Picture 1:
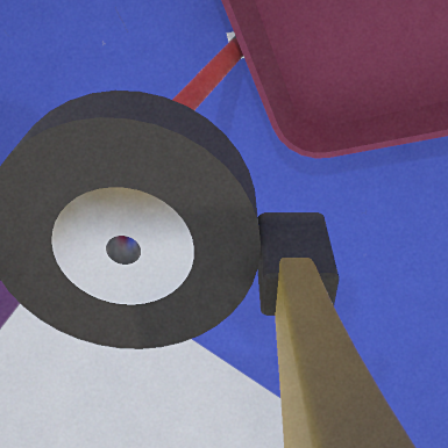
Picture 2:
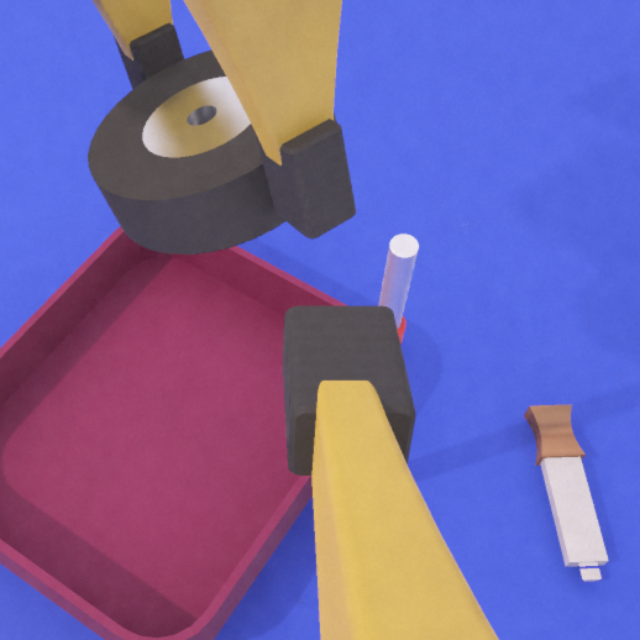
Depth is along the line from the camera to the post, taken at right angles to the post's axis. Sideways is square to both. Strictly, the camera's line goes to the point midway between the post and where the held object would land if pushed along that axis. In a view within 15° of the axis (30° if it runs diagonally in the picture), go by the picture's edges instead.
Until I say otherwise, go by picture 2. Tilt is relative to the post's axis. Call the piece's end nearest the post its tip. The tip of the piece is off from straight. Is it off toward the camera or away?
toward

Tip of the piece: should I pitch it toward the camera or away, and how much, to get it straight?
Away, 12°

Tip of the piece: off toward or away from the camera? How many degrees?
Toward, 12°

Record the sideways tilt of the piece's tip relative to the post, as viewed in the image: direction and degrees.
Right, 17°

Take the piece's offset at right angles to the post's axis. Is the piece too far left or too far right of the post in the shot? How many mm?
Left, 31.8 mm

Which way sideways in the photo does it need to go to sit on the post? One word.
right

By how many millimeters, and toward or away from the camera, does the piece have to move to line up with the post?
8.2 mm toward the camera.

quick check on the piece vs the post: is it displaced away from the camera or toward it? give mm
away from the camera, 8.2 mm

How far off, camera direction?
8.2 mm too far from the camera.
